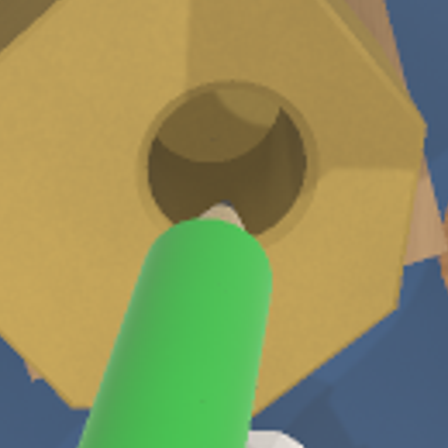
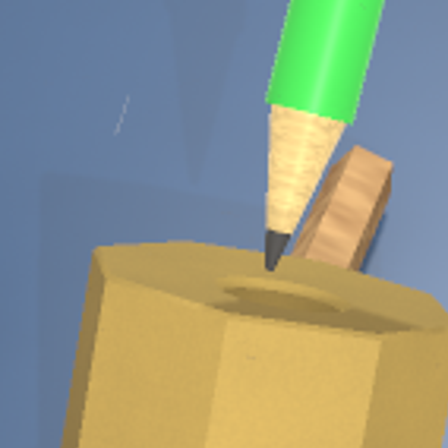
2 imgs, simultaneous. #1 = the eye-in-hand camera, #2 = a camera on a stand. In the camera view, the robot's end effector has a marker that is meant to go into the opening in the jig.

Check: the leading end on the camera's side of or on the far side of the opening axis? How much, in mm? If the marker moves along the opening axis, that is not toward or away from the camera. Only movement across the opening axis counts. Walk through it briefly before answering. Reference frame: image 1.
Image 1: leading end at (225, 205), opening at (227, 171)
Image 2: leading end at (269, 270), opening at (282, 294)
Let g be the gap along the axis, d the offset away from image 1's camera, and s the offset to the right in image 1
s ≈ -0.9 mm
In image 1 it looks 3.8 mm out along the axis: 0.31 g + 0.95 d + 0.01 s = 3.8
In image 2 it looks 3.2 mm out along the axis: 0.98 g + 0.06 d - 0.18 s = 3.2
Solving: g = 2.9 mm, d = 3.1 mm
Final answer: 3.1 mm to the far side
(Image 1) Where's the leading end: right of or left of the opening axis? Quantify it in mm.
0.9 mm left
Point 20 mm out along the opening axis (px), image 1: (238, 228)
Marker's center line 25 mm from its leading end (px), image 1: (205, 283)
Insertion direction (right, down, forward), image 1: [0.03, -0.47, 0.88]
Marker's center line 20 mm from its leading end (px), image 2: (301, 142)
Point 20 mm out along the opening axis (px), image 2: (305, 164)
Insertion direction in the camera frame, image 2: [-0.18, 0.97, 0.18]
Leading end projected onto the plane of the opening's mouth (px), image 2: (265, 289)
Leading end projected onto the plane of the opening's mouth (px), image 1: (224, 197)
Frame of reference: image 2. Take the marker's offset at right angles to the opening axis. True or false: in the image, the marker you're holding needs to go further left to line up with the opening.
False
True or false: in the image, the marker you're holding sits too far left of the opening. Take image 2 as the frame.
True
